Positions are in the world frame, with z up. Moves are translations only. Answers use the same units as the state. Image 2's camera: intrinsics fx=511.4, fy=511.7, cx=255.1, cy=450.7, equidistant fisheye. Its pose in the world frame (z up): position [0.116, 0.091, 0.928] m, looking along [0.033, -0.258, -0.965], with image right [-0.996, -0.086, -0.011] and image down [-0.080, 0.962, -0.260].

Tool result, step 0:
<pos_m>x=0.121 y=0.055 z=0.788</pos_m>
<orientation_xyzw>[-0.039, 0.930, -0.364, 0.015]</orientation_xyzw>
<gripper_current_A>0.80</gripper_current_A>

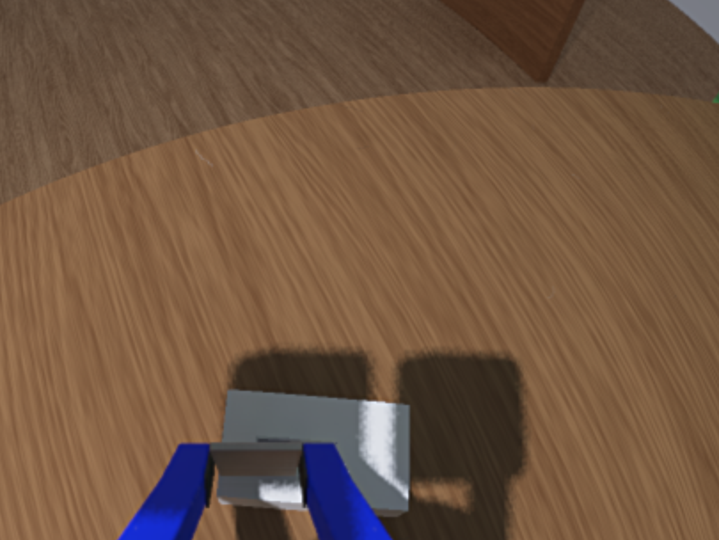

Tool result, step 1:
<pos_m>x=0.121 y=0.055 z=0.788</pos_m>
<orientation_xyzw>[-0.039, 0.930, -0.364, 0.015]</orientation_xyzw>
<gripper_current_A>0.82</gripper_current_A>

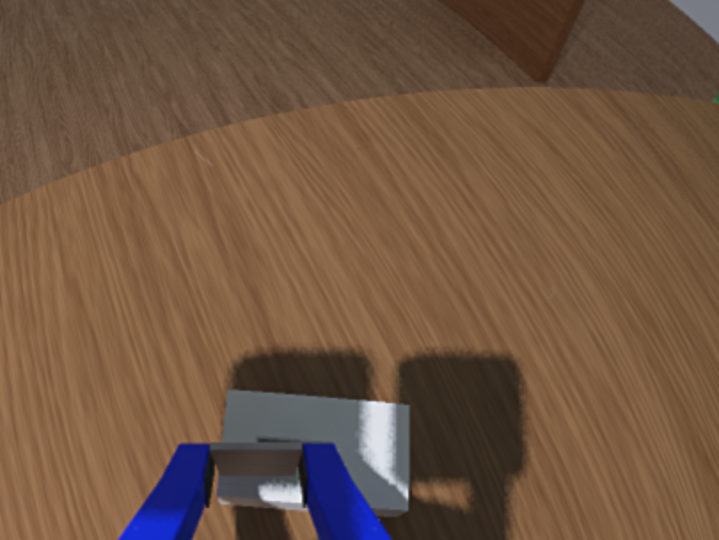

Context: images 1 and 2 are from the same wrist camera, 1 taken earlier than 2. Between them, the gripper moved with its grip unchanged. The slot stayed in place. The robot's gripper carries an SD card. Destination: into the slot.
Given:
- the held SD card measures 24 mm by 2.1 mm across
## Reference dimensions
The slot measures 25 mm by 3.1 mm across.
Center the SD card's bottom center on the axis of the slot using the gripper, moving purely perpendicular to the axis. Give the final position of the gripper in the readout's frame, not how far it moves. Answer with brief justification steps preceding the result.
Now at x=0.121 y=0.055 z=0.788
Move by x=-0.012 y=-0.010 z=0.000
x: 0.121 - 0.012 = 0.109
y: 0.055 - 0.010 = 0.045
z: 0.788 + 0.000 = 0.788
Answer: x=0.109 y=0.045 z=0.788
